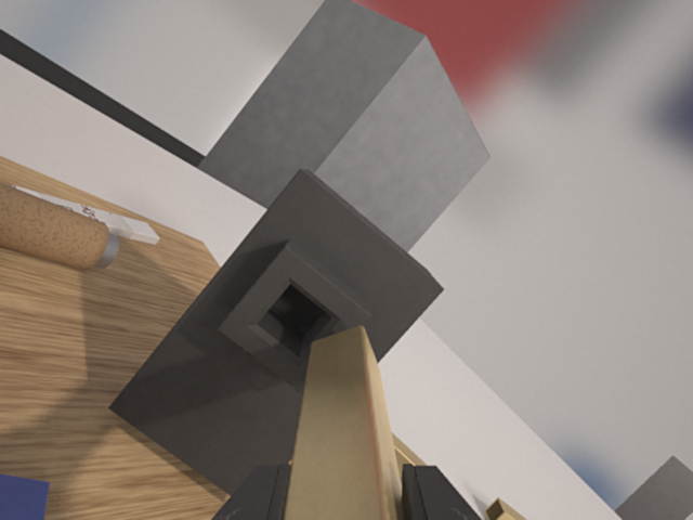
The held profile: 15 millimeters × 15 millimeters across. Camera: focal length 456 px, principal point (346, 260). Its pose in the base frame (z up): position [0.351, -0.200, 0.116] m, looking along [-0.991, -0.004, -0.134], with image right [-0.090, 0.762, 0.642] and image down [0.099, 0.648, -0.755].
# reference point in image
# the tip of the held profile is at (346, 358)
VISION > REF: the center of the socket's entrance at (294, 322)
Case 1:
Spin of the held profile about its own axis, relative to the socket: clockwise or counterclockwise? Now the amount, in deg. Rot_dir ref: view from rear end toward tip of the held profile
Clockwise, 30.2 degrees
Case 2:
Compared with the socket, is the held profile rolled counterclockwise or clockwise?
Clockwise
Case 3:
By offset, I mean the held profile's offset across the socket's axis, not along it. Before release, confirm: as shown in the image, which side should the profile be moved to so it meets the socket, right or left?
Left
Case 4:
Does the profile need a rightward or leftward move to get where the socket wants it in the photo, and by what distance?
Leftward, 15.8 mm
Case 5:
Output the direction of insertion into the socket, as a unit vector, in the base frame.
[-0.99, -0.12, 0.00]
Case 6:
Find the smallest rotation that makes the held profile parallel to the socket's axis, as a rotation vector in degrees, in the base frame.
[0, -1, -1]
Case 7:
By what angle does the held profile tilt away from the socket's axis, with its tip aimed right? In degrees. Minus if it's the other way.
-0.5
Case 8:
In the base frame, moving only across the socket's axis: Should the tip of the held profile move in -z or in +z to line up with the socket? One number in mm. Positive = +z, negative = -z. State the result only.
-3.4
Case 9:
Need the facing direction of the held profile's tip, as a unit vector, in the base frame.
[-0.99, -0.14, 0.01]
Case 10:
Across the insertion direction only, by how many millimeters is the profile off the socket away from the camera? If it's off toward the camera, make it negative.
+5.5 mm
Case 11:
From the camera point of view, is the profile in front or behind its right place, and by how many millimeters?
Behind, 5.5 mm
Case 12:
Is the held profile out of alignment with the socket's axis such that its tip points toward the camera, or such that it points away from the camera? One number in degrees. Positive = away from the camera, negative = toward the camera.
-1.2
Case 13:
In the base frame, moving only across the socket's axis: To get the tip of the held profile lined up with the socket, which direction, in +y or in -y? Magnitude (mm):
-y, 16.2 mm
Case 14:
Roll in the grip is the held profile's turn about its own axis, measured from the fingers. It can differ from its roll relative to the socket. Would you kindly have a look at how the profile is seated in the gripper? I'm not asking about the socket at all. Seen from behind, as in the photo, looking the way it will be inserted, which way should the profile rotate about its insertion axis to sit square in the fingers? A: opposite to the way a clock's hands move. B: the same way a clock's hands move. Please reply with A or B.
B
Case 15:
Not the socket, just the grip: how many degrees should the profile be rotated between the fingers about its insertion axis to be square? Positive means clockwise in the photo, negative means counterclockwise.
19.9°
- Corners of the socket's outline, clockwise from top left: (289, 285), (332, 319), (298, 359), (255, 326)
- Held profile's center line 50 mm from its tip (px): (348, 483)
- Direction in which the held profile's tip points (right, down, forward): [-0.01, -0.20, 0.98]
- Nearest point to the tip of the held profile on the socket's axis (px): (291, 330)
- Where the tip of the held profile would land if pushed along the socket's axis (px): (346, 349)
